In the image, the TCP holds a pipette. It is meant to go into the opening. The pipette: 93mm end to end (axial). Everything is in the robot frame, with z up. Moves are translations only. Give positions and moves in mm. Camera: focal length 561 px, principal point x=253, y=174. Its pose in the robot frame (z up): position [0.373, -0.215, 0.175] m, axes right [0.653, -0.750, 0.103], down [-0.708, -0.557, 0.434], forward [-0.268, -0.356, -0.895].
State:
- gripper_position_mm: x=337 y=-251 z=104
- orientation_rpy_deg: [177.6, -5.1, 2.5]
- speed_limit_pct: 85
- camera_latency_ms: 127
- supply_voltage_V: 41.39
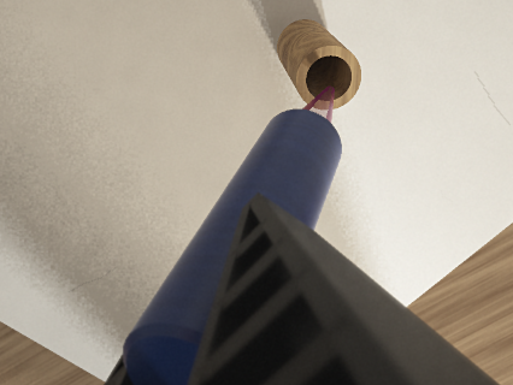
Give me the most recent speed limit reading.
85%
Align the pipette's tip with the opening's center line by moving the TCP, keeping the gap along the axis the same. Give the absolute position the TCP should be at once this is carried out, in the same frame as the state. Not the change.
x=339 y=-250 z=104
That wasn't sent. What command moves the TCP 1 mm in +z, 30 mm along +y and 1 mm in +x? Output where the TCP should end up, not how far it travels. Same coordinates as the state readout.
x=338 y=-221 z=105
